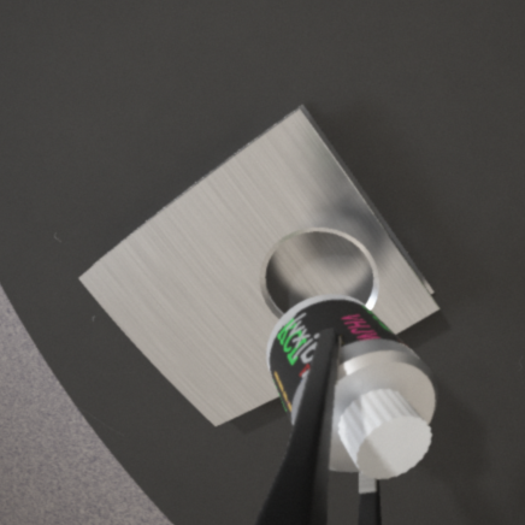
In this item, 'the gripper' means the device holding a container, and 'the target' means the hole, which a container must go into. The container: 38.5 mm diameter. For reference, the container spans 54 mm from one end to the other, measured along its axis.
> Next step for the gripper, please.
Tilt the container's rear end 19 deg left and 8 deg away from the camera, pivoting on its leading end. Move the container 3.8 mm left and 6.2 mm toward the camera. Then push it straight in.
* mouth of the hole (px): (318, 283)
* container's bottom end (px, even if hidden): (323, 346)
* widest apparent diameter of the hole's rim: 109 px
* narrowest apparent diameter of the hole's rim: 97 px
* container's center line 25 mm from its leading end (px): (350, 386)
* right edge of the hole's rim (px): (373, 289)
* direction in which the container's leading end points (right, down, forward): [-0.33, -0.19, 0.93]
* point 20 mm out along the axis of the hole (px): (315, 310)
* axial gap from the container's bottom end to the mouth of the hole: 32.3 mm
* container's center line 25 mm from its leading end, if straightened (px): (319, 395)
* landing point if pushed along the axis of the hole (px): (327, 299)
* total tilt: 21 deg
